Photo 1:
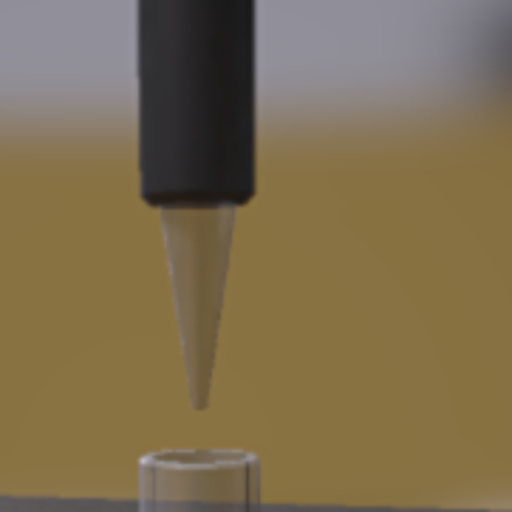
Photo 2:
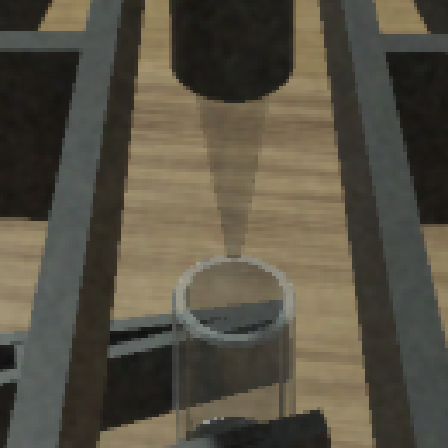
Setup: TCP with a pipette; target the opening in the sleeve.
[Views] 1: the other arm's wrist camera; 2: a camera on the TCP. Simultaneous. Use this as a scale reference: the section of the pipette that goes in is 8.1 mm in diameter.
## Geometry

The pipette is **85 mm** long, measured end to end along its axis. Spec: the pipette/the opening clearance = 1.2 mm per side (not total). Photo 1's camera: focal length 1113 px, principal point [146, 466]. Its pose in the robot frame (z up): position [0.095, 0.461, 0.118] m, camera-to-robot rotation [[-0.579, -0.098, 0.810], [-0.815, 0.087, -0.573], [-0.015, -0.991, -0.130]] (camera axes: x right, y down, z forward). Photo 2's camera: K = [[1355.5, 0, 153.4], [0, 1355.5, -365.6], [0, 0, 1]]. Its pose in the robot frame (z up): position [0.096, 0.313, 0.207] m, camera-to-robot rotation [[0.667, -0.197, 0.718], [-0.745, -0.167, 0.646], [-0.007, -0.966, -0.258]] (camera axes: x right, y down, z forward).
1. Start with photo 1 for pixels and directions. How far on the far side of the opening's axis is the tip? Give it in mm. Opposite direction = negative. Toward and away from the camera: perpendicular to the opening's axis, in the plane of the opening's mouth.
0
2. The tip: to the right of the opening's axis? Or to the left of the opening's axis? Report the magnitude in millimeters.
0 mm
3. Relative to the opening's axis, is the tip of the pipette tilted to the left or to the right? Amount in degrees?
0.0°
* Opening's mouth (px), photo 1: [199, 456]
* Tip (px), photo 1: [199, 408]
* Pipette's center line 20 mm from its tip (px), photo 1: [198, 218]
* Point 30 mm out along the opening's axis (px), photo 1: [197, 172]
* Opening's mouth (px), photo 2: [234, 296]
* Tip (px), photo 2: [234, 254]
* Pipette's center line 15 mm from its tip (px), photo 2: [232, 128]
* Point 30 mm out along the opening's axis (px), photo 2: [232, 42]
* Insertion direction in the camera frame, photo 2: [0.02, 0.96, 0.26]
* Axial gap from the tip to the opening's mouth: 5 mm
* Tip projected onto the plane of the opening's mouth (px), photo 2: [234, 296]
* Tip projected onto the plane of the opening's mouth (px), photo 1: [199, 456]
